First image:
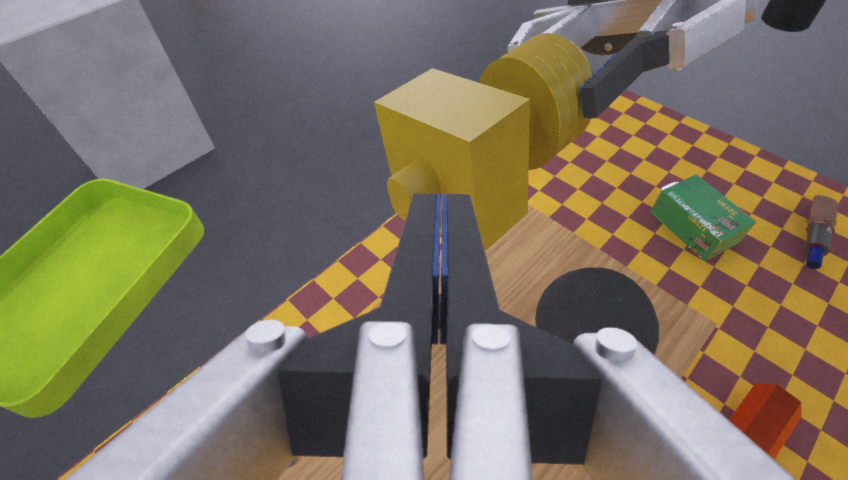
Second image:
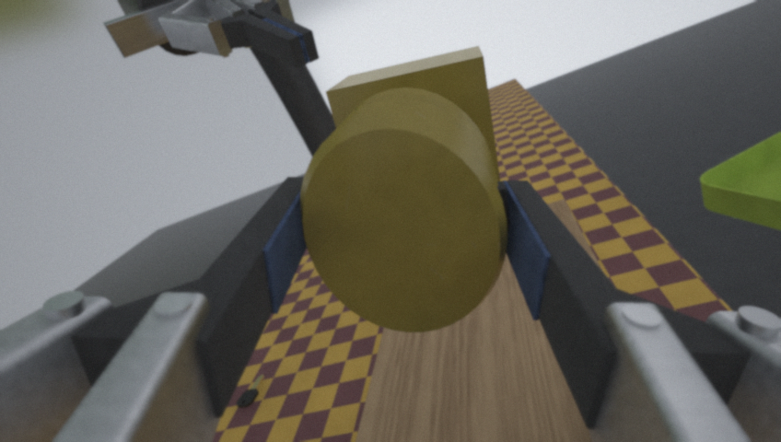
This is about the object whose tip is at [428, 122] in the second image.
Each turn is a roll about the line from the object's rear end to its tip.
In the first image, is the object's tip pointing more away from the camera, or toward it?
toward
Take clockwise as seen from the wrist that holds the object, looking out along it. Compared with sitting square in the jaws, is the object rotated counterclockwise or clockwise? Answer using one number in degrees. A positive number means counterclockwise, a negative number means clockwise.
13.4
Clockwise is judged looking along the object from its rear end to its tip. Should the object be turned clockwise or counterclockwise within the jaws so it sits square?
clockwise
